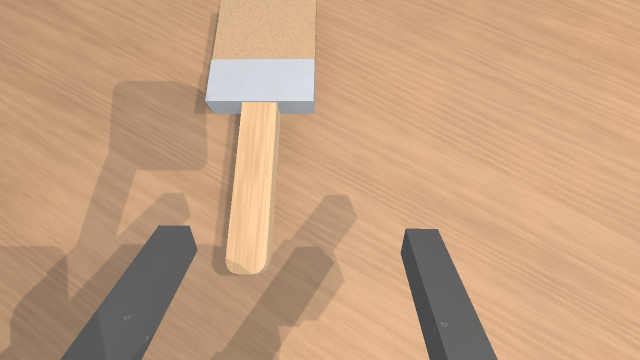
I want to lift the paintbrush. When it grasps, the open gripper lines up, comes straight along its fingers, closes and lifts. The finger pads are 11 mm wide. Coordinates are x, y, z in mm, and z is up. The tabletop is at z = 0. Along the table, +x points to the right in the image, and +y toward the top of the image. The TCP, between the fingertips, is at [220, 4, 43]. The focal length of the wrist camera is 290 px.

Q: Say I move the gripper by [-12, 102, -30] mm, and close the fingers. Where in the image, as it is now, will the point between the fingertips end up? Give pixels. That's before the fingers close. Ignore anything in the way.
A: [285, 53]

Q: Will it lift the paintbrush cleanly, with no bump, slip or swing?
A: No.

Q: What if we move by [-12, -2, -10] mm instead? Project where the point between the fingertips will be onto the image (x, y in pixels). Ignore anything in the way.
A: [268, 245]

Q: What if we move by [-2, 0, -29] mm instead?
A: [299, 244]

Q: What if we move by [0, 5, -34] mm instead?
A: [305, 234]

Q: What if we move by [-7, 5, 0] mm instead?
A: [278, 222]

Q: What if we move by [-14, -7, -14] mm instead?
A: [265, 259]

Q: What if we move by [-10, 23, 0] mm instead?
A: [272, 172]

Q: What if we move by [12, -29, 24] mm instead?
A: [336, 351]
